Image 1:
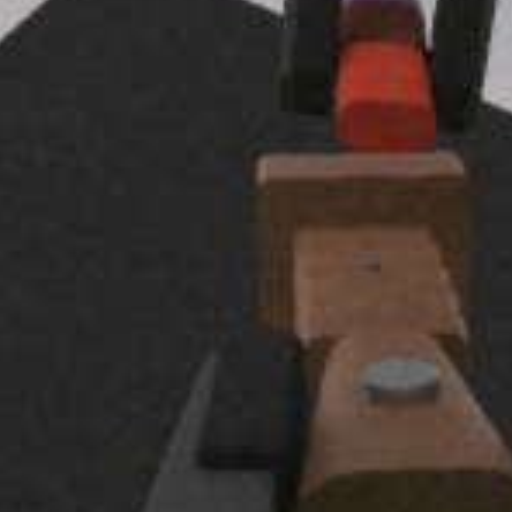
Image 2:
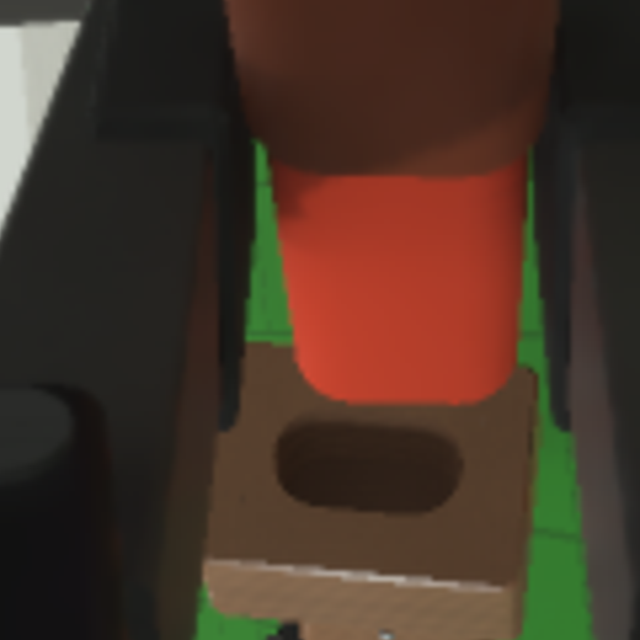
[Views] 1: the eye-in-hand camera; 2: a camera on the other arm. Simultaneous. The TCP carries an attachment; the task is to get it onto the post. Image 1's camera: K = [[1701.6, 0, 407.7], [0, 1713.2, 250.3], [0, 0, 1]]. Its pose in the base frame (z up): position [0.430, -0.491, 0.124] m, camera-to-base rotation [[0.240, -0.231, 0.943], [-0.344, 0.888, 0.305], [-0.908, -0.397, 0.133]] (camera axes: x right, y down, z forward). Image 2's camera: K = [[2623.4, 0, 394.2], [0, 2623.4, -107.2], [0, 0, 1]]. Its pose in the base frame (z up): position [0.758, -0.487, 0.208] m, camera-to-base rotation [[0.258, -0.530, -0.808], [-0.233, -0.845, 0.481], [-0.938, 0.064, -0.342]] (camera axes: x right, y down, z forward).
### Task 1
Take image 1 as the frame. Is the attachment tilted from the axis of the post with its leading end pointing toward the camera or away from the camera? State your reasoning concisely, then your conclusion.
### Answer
If it were straight, the attachment would be seen about 19° from end-on
It's seen about 15° from end-on
Its rear end leans 19 - 15 = 4° toward the camera, so its leading end points away from the camera
=> Away
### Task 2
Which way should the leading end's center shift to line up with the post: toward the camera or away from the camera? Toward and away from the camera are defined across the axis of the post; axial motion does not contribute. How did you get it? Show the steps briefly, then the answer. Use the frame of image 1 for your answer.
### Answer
Image 1: leading end at [359, 225], post at [386, 126]
Image 2: leading end at [367, 460], post at [406, 345]
Let g be the gap along the axis, d the offset away from image 1's camera, and s the offset to the right in image 1
s ≈ -3.3 mm
In image 1 it looks 10.1 mm out along the axis: 0.27 g + 0.96 d + 0.03 s = 10.1
In image 2 it looks 7.3 mm out along the axis: 0.34 g - 0.93 d + 0.17 s = 7.3
Solving: g = 29.5 mm, d = 2.3 mm
=> Toward
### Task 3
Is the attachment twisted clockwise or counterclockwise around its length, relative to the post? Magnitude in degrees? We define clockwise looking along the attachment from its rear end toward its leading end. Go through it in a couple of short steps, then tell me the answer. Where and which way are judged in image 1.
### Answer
Across its leading end, its midline runs from [259, 227] to [459, 223]
Matched to the post, that would run from [259, 218] to [458, 231]
So it's rolled about 5° counterclockwise
=> Counterclockwise, 5 degrees
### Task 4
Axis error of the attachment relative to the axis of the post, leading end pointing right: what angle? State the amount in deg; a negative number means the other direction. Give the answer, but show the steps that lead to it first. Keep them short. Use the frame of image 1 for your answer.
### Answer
Leading end at [359, 225]
50 mm back along its center line: [391, 392]
If it were straight, that would be at [360, 431]
The difference has a component of 31.9 px right
At about 12.84 px/mm, that's 31.9 / 12.84 = 2.5 mm
Its rear end leans asin(2.5 / 50) = 3° that way, so its leading end points left
=> -3
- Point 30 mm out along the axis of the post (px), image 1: [390, 203]
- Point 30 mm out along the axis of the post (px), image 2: [413, 503]
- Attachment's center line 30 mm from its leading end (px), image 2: [395, 608]
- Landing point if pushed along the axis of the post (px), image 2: [352, 297]
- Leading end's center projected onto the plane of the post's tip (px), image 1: [359, 146]
